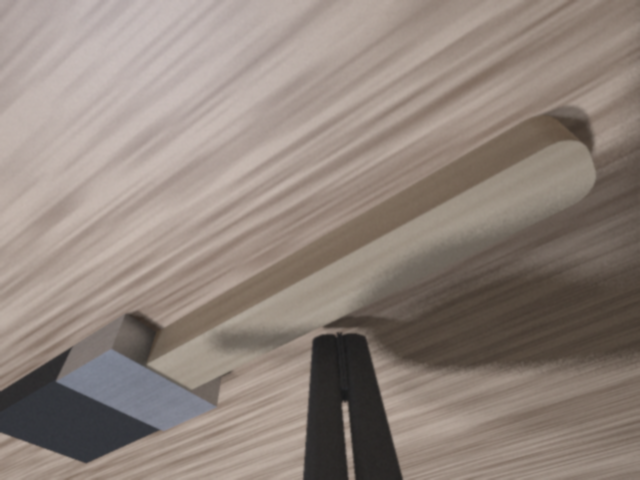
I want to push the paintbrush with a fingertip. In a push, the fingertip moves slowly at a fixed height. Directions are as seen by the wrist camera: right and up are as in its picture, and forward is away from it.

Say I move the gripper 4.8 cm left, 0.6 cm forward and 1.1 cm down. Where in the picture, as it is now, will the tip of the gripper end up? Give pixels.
(190, 368)

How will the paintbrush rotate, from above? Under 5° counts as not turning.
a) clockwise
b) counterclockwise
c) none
c
